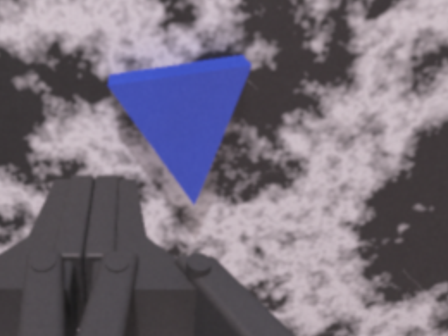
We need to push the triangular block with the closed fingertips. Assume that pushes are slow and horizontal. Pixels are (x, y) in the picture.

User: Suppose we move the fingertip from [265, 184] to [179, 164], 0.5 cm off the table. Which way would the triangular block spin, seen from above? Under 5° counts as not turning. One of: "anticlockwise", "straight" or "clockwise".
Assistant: clockwise
